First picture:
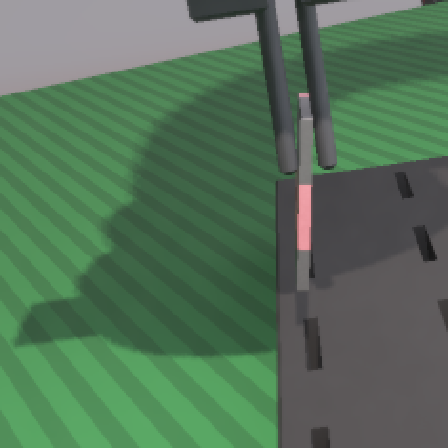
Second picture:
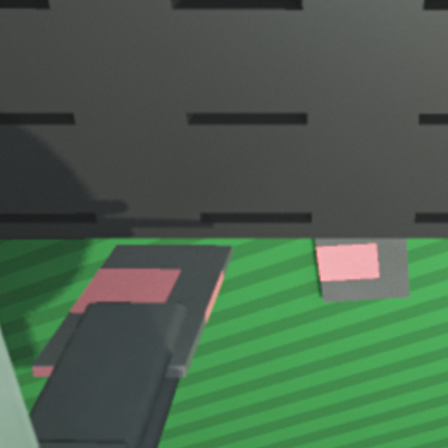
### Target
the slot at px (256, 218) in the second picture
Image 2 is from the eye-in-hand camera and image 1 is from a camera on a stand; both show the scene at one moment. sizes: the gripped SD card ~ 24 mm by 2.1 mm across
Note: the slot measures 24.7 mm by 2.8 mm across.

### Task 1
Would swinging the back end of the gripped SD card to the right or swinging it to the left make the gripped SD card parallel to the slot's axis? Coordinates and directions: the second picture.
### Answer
Right

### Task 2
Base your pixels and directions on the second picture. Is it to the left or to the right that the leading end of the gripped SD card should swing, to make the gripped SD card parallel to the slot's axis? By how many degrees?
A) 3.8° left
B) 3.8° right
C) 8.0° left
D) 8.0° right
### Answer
A

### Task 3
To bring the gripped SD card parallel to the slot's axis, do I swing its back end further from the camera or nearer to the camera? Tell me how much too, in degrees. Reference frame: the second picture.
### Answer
Further, 8.6°

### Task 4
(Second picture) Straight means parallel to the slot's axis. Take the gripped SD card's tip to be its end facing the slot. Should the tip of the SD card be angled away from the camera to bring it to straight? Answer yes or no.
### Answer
no

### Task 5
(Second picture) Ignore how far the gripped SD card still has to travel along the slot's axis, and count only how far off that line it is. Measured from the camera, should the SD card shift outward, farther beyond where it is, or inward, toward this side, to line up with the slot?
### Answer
Inward

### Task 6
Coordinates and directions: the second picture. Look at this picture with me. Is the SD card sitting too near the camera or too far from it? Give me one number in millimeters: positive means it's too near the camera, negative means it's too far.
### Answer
-5.5 mm

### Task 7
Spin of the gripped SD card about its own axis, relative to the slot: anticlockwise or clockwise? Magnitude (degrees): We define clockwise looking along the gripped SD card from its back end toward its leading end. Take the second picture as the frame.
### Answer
0.0°

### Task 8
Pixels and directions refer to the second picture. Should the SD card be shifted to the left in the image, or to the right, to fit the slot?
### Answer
It should be shifted to the right.

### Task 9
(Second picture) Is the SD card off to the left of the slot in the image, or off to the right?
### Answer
It's off to the left.

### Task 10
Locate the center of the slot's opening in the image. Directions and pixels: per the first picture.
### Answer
(312, 342)

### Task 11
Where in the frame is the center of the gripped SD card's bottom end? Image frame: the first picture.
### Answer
(301, 271)

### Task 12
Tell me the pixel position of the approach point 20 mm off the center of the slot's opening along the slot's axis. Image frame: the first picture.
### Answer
(296, 239)

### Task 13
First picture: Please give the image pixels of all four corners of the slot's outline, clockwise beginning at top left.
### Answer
(303, 319), (318, 317), (322, 368), (306, 371)

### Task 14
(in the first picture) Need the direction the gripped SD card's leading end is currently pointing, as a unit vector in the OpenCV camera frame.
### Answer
[-0.02, 0.95, 0.31]

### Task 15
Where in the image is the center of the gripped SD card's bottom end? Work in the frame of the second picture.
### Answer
(175, 248)

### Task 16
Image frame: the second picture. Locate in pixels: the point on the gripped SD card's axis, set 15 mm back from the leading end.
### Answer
(148, 298)

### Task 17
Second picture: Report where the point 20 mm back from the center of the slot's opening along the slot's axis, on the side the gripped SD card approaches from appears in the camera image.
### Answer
(237, 290)

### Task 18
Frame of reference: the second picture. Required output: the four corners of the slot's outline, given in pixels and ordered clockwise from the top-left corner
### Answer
(199, 213), (311, 212), (312, 222), (200, 223)

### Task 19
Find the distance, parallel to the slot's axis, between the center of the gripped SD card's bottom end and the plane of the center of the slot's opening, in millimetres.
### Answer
8.6 mm

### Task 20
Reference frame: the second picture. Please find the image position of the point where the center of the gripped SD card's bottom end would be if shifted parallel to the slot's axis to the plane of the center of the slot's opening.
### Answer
(186, 219)

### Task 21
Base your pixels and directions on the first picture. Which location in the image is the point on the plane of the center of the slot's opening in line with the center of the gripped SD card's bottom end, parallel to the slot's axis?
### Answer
(307, 313)

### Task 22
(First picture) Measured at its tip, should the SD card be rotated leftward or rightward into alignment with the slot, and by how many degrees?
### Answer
Rightward, 9.4°

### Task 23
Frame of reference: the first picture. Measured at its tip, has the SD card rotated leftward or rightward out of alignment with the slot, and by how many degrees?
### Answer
Leftward, 9.4°
